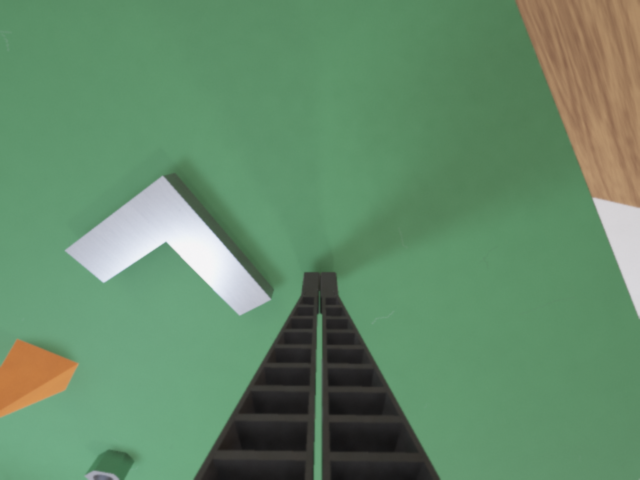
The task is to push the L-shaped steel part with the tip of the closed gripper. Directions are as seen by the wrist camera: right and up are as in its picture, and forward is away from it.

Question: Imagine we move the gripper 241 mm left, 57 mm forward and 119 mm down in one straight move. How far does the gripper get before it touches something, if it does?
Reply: About 24 mm

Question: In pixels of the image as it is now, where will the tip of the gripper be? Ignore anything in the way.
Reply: (45, 404)

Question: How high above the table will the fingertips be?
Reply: 6 mm
